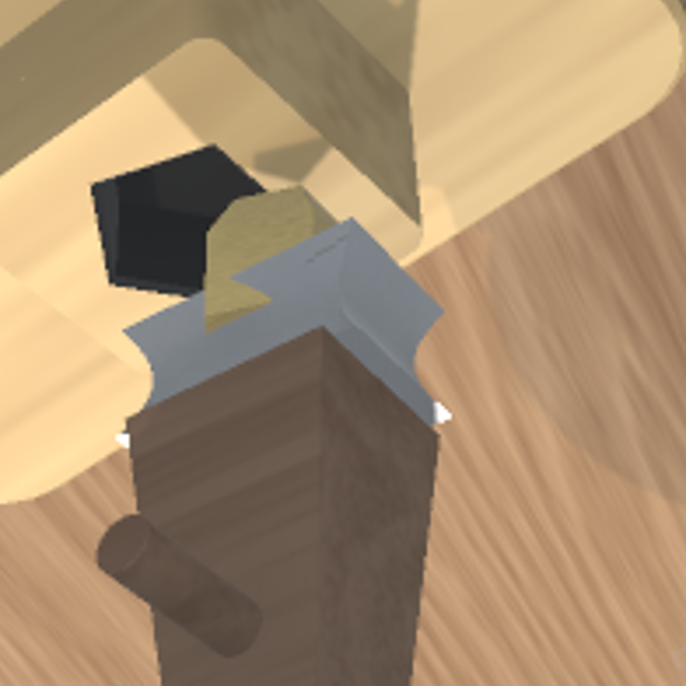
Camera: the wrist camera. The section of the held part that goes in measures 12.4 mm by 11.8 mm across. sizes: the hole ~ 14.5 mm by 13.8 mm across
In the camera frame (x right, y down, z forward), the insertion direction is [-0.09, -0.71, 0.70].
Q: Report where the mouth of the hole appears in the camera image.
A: [190, 229]
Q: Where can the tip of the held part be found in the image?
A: [282, 224]
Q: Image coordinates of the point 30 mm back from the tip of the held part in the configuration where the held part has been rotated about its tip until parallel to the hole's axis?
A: [292, 537]
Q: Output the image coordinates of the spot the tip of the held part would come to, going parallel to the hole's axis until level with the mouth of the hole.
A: [281, 185]
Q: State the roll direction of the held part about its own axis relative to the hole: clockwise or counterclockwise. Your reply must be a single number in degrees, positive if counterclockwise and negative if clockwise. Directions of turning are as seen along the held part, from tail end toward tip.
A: -5.0
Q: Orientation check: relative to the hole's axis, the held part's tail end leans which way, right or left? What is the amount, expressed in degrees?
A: Left, 0.7°
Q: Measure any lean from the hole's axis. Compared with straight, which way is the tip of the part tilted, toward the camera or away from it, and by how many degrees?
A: Toward the camera, 5.5°
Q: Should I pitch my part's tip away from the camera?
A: Yes.
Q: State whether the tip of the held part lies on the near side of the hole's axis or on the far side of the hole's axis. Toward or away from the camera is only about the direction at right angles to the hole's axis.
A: Near side
